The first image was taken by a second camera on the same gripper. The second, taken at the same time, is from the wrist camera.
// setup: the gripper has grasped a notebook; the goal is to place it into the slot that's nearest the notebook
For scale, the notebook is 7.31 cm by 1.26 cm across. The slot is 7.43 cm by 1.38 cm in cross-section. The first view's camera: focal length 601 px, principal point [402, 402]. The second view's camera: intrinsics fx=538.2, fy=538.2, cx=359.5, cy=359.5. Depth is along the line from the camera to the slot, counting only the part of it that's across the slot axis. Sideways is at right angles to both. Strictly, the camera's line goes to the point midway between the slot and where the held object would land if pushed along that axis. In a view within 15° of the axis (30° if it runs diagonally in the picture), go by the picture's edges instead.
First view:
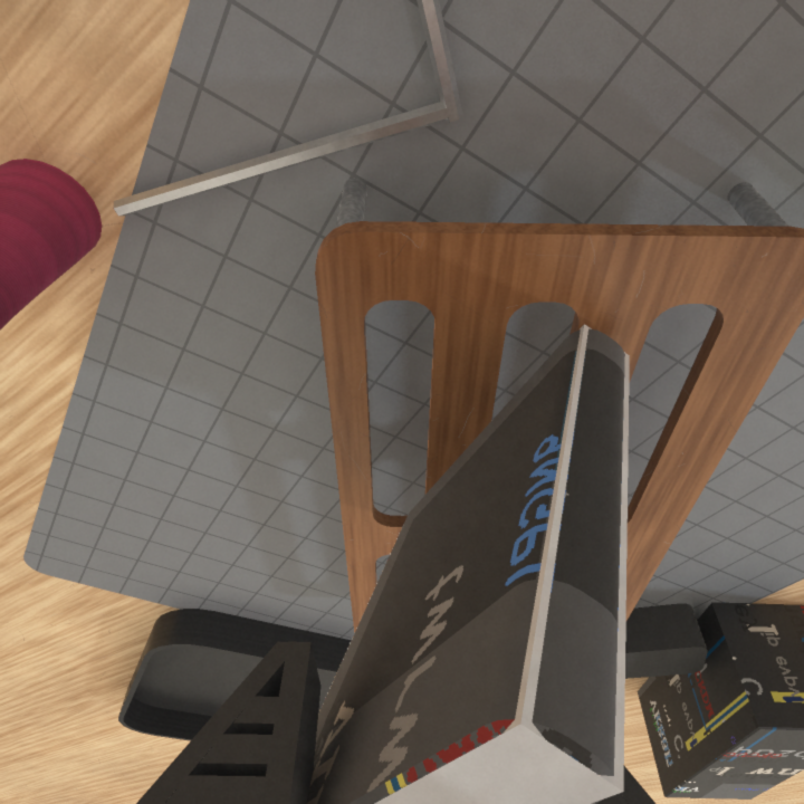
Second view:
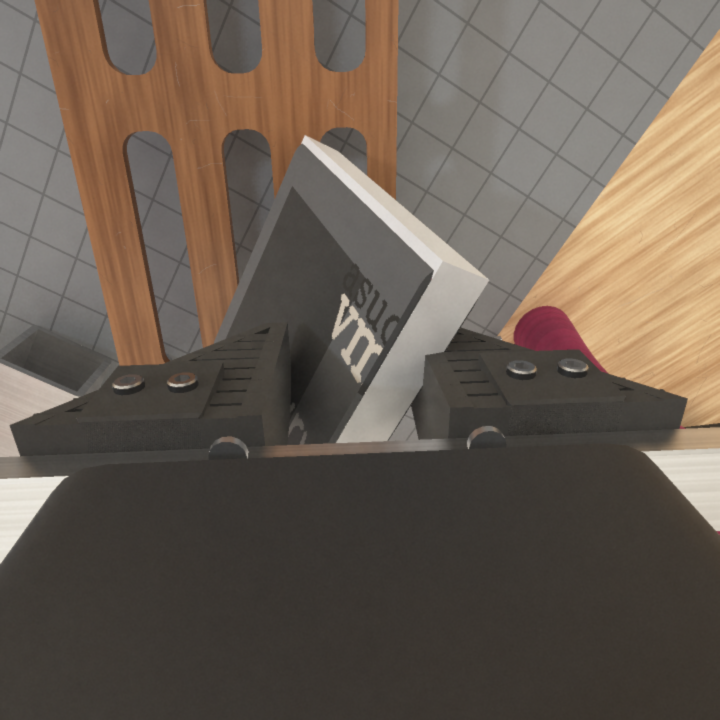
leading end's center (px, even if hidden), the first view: [500, 450]
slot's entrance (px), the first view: [519, 436]
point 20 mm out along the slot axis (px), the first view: [531, 508]
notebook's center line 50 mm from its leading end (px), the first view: [445, 633]
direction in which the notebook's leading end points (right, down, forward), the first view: [0.31, -0.52, 0.80]
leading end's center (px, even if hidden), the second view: [270, 259]
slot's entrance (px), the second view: [257, 260]
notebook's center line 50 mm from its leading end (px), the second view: [318, 350]
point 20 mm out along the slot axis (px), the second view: [248, 279]
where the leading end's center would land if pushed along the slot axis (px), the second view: [271, 256]
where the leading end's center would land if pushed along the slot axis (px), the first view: [498, 439]

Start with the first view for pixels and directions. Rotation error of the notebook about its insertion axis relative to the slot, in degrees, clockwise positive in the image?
+28

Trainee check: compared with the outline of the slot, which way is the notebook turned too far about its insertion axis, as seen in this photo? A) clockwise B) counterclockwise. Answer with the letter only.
A

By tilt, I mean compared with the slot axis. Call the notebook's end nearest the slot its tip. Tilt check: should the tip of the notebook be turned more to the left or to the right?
left

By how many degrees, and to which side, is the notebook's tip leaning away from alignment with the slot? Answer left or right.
14 degrees, right

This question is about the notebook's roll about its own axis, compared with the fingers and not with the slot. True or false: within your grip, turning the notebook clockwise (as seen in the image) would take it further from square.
True

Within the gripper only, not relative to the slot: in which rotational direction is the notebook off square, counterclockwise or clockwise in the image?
Clockwise

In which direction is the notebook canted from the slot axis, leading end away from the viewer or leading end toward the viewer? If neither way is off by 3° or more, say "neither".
away

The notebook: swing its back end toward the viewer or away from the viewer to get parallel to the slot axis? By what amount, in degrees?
away, 15°
